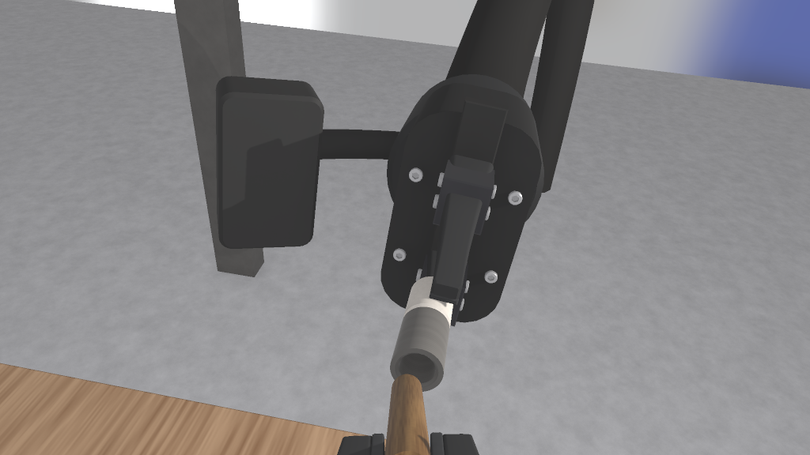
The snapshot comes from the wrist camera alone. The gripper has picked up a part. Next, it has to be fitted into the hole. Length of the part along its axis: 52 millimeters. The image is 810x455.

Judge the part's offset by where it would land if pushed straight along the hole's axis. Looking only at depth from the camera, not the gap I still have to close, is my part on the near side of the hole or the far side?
It's on the far side.
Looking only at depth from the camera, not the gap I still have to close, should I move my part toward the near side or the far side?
Toward the near side.
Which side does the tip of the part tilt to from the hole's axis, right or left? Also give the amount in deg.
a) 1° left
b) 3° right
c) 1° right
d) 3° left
d
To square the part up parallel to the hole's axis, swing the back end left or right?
Left
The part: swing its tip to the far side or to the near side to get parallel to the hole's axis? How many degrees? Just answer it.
29° to the near side
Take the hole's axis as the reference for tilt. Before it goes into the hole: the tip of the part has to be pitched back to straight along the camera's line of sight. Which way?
Toward the lens
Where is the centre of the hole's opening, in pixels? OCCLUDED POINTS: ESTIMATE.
(416, 370)
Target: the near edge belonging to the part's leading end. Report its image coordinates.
(409, 374)
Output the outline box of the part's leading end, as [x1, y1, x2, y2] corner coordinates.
[391, 374, 421, 404]
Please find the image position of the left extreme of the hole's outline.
(398, 366)
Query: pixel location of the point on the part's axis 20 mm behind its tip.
(407, 413)
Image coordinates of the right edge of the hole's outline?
(435, 374)
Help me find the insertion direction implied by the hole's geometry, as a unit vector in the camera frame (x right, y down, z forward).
[0.15, -0.41, 0.90]
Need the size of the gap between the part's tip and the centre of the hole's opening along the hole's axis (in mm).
2
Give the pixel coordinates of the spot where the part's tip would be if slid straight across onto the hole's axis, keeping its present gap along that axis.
(415, 377)
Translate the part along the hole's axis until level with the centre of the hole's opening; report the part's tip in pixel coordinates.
(408, 382)
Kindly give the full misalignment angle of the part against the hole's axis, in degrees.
29
